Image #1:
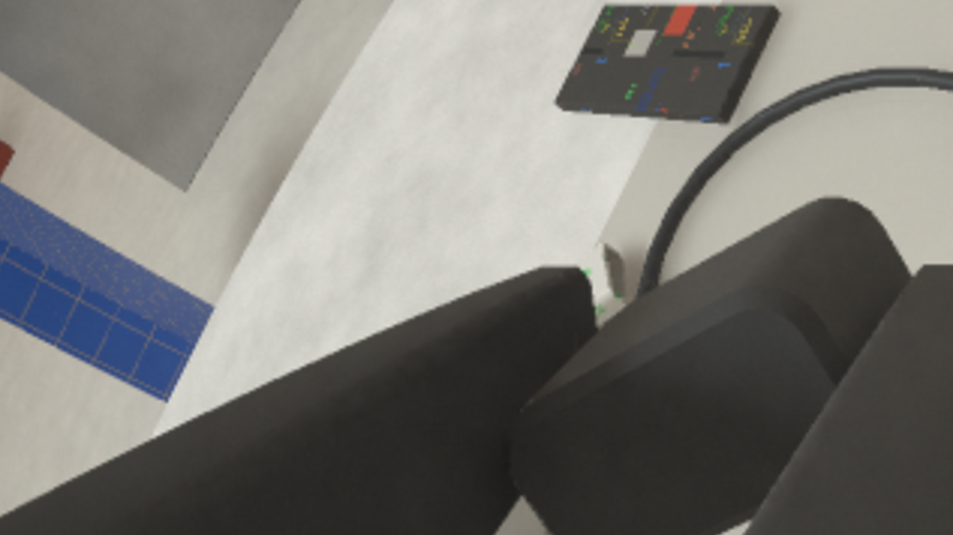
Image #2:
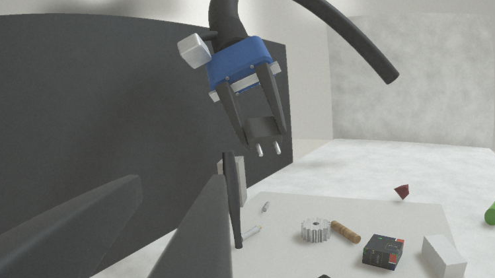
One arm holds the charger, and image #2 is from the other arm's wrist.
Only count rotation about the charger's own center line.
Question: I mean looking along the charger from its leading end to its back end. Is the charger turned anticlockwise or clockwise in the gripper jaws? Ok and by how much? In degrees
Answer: Clockwise, 27°
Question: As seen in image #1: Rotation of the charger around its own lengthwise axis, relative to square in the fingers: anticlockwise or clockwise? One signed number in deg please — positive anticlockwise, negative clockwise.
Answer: 27
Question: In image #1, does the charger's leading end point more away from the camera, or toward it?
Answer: Away
